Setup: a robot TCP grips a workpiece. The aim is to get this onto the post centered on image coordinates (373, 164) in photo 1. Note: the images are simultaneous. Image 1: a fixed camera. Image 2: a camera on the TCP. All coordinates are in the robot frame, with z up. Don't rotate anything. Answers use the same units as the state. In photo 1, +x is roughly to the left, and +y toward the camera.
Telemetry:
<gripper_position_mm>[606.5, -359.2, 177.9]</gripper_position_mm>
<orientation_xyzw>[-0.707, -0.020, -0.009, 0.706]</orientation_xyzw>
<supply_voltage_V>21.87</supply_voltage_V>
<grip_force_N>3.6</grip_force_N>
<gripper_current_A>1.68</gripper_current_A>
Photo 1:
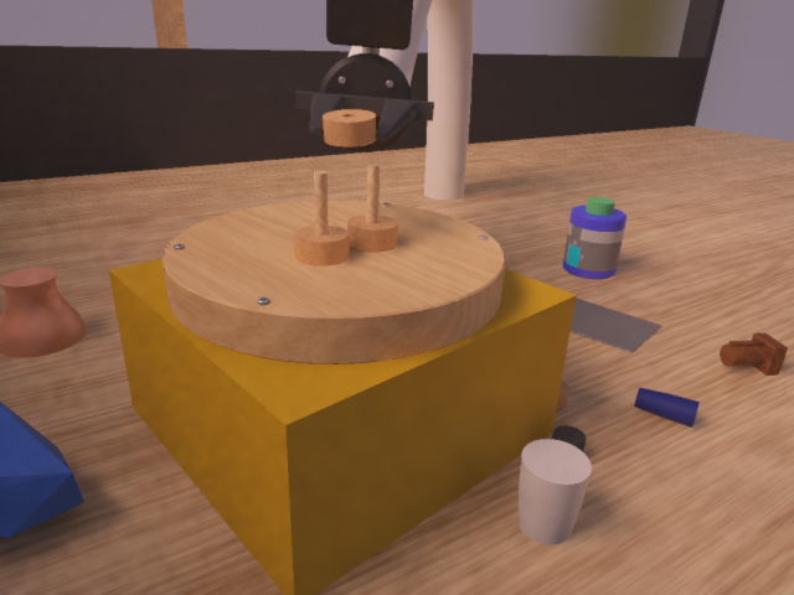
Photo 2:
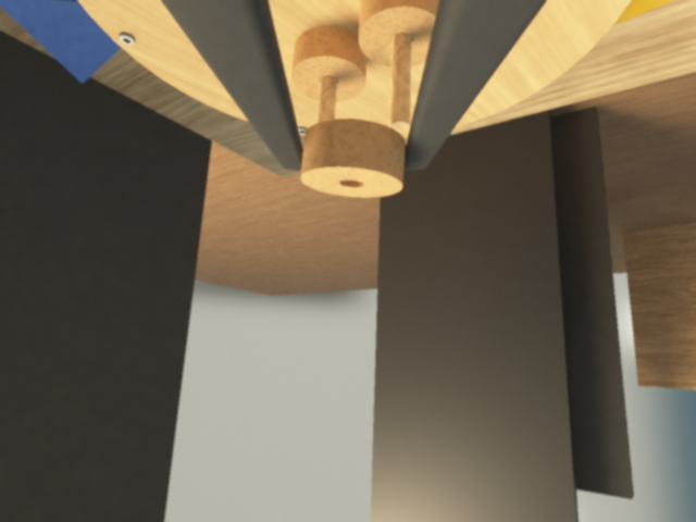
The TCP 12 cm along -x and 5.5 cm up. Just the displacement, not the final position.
[-120.0, 0.0, 55.0]
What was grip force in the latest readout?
3.6 N
